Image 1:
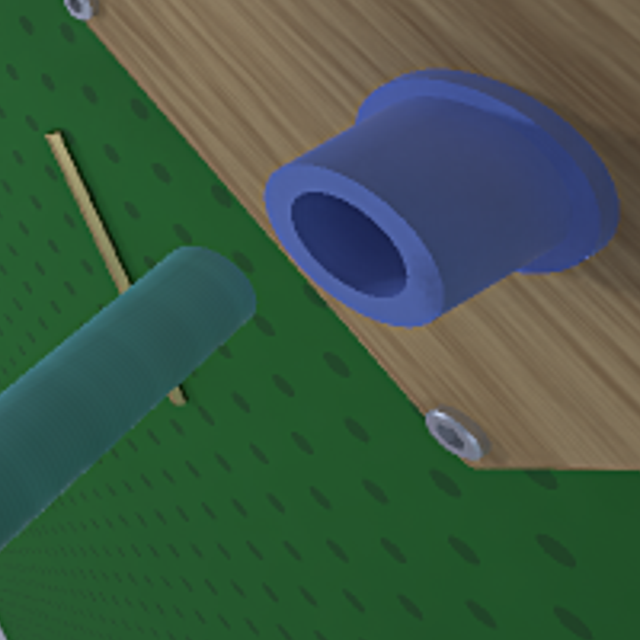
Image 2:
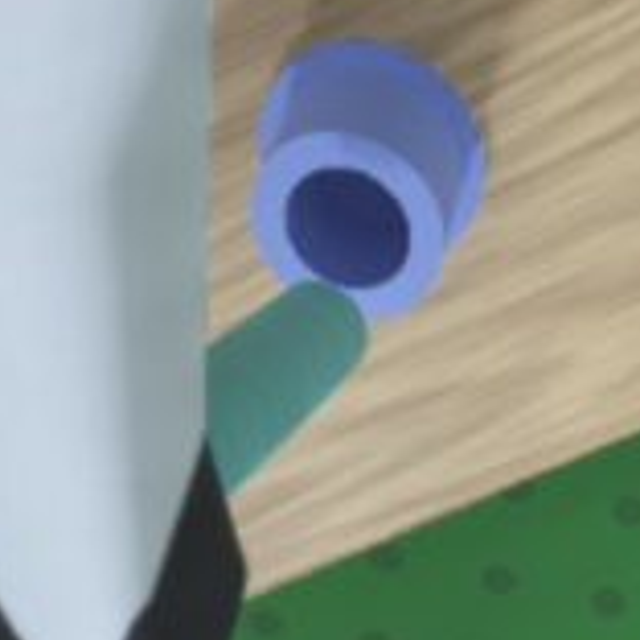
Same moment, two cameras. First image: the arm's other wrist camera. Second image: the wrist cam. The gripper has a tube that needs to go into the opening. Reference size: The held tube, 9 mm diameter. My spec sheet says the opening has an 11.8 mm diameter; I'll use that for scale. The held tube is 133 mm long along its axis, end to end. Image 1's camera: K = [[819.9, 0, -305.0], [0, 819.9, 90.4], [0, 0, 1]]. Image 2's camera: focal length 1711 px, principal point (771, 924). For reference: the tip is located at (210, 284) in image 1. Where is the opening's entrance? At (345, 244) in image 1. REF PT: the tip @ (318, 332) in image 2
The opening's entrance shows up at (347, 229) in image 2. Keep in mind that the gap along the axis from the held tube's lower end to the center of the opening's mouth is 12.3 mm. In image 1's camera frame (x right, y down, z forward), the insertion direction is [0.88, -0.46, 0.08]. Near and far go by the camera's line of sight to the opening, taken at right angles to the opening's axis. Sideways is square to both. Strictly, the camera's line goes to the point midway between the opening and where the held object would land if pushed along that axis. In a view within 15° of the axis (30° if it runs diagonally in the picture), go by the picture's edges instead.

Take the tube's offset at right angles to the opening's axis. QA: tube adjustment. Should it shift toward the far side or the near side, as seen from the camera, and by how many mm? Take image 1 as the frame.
Near side, 2.7 mm
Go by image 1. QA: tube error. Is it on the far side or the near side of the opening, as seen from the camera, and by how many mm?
Far side, 2.7 mm
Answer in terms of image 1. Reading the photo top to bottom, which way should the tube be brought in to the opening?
Toward the bottom
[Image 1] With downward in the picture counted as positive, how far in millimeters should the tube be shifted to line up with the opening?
+3.0 mm
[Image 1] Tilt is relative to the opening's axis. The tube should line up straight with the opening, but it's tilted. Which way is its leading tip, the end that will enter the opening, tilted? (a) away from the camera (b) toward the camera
a
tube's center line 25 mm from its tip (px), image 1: (50, 423)
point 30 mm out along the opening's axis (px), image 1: (92, 392)
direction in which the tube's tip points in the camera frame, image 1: [0.82, -0.42, 0.38]
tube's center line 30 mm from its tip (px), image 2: (228, 409)
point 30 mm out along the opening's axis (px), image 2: (289, 396)
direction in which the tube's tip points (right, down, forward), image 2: [0.00, -0.49, 0.87]
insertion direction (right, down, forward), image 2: [-0.01, -0.73, 0.68]
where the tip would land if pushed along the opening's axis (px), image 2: (340, 268)
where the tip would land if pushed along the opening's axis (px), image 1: (308, 227)
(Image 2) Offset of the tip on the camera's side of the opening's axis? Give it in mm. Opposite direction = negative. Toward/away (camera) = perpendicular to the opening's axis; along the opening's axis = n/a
-4.0
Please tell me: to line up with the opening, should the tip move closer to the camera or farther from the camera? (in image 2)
closer
